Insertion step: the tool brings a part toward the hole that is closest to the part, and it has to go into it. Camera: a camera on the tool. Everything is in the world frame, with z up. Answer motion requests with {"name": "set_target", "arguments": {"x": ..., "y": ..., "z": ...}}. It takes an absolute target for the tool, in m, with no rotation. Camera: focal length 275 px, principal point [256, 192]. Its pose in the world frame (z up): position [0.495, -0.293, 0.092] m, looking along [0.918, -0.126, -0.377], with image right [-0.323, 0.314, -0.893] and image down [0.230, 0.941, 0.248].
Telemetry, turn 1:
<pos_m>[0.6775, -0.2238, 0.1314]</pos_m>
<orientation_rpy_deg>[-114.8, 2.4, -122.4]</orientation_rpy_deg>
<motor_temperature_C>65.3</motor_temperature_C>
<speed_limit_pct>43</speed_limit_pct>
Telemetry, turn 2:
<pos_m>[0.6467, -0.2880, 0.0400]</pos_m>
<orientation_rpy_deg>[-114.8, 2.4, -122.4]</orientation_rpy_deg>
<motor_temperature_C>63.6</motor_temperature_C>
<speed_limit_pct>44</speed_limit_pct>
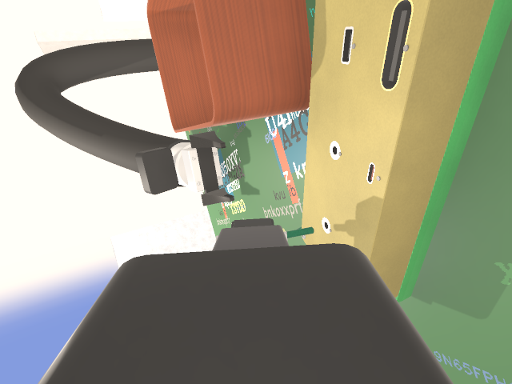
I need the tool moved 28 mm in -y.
{"name": "set_target", "arguments": {"x": 0.6467, "y": -0.3160, "z": 0.0400}}
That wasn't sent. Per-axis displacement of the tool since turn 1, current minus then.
[-0.0308, -0.0642, -0.0914]
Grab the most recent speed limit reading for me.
44%
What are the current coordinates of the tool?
[0.6467, -0.2880, 0.0400]
